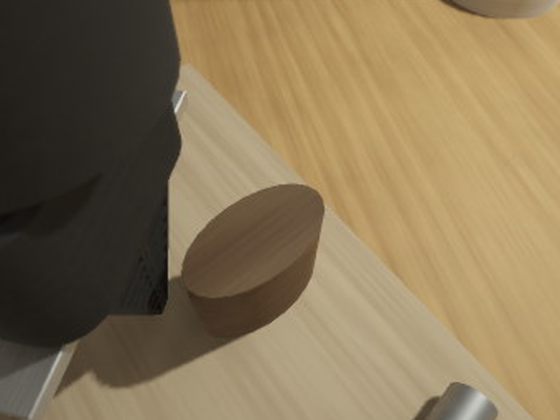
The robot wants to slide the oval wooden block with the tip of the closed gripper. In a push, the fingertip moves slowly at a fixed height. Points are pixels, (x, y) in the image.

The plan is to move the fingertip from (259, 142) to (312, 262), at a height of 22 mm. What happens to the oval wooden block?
It slides, and turns clockwise by about 55° (seen from above).
